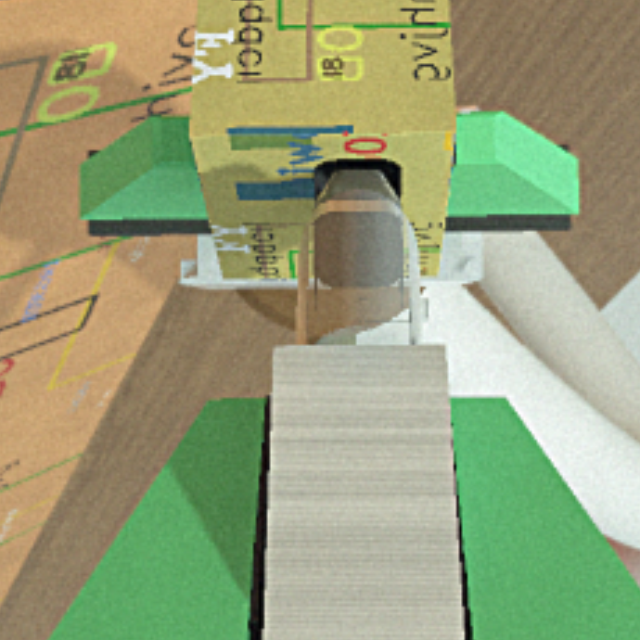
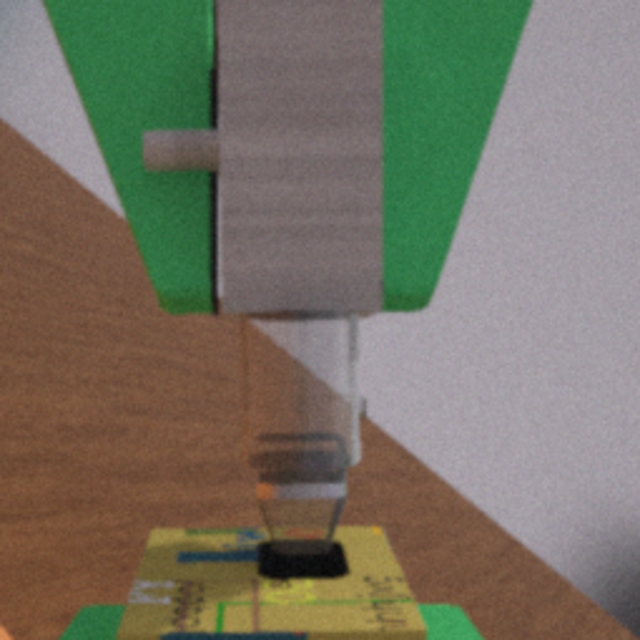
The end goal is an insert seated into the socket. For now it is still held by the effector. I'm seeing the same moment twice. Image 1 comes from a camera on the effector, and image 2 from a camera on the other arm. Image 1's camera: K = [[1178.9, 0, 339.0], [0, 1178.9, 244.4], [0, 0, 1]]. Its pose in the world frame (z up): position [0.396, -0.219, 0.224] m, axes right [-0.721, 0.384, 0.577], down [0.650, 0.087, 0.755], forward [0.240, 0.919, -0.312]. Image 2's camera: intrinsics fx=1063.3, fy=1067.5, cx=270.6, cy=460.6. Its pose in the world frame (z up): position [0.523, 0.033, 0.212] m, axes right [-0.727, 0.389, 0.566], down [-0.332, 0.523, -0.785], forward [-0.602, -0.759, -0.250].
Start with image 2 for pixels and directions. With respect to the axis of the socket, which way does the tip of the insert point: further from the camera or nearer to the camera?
nearer
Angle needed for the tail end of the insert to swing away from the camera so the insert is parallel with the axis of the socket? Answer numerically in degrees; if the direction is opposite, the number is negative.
-7
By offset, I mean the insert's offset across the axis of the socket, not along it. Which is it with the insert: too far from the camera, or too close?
Too far from the camera, 1.7 mm.
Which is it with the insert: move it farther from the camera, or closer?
Move it closer to the camera, 1.7 mm.
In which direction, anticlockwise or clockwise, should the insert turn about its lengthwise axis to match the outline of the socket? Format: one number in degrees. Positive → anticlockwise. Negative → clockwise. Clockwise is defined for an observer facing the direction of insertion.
0
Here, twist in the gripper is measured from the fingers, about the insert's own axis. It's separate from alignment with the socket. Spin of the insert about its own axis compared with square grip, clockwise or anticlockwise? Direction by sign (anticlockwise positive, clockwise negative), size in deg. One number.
0
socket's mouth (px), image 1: [358, 193]
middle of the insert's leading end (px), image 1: [357, 193]
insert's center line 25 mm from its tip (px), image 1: [359, 352]
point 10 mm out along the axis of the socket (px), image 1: [358, 257]
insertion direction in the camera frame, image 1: [-0.01, -0.88, 0.47]
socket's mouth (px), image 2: [301, 558]
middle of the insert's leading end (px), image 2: [300, 547]
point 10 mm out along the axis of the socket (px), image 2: [301, 485]
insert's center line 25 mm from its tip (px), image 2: [298, 362]
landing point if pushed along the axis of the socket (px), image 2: [300, 554]
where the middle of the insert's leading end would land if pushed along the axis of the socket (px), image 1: [357, 187]
